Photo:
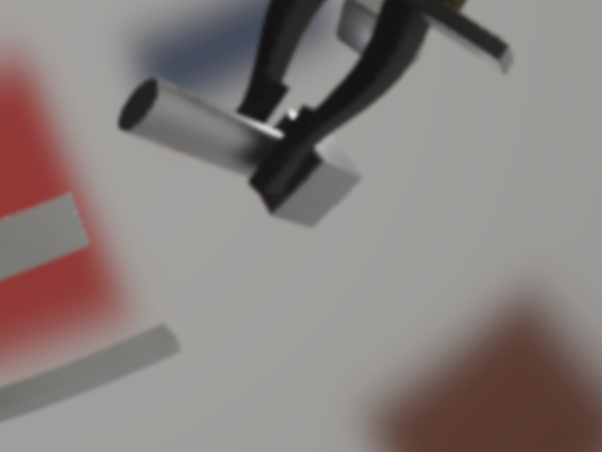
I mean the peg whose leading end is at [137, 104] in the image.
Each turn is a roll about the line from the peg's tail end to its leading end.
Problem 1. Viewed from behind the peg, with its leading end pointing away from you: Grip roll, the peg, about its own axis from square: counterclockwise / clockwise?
Counterclockwise
